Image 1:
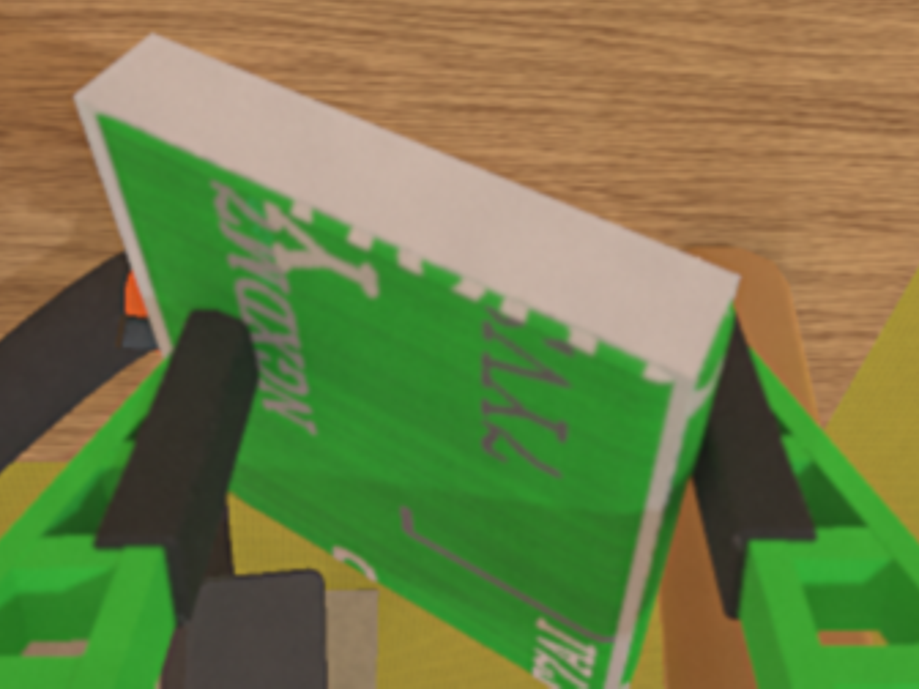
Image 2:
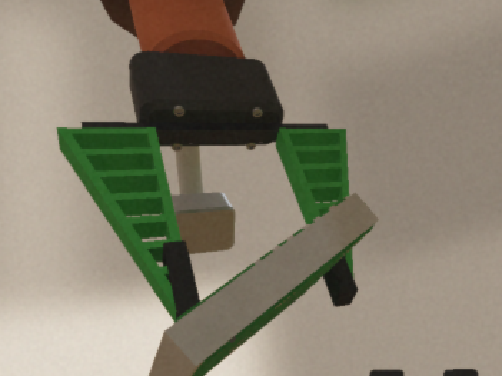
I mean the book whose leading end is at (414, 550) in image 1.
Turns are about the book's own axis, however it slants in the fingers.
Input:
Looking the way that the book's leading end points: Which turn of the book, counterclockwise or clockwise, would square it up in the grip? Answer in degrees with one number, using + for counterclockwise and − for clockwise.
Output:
29.1

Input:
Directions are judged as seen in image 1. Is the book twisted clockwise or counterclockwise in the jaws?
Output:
clockwise
